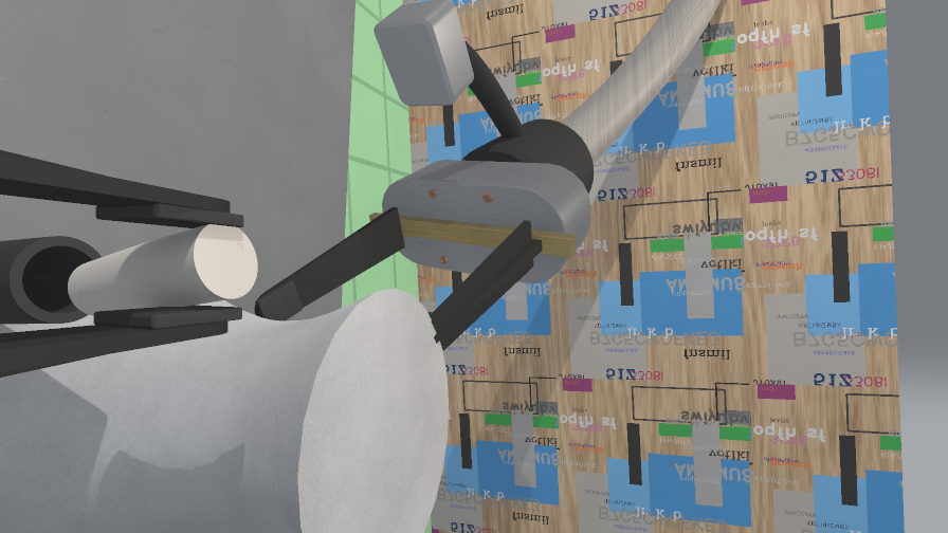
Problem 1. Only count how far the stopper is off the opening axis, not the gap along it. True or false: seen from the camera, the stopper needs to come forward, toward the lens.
True

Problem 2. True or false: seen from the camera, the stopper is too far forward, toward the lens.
False

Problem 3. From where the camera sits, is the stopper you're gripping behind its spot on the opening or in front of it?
Behind

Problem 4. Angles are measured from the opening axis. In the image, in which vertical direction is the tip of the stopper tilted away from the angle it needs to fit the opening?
Down

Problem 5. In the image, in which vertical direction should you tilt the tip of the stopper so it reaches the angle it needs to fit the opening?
Up

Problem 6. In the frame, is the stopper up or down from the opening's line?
It's down from the line in the frame.
